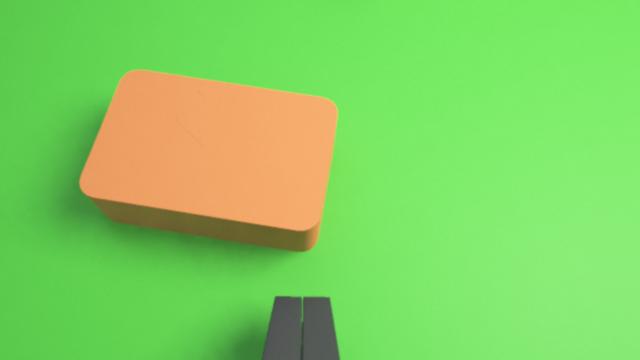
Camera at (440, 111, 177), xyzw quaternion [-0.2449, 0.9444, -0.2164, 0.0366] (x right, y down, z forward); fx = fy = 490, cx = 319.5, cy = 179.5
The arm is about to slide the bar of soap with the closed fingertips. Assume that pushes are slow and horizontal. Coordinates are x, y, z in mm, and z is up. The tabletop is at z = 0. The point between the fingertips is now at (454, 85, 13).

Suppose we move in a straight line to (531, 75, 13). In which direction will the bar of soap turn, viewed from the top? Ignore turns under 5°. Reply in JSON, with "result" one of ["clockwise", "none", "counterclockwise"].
{"result": "clockwise"}
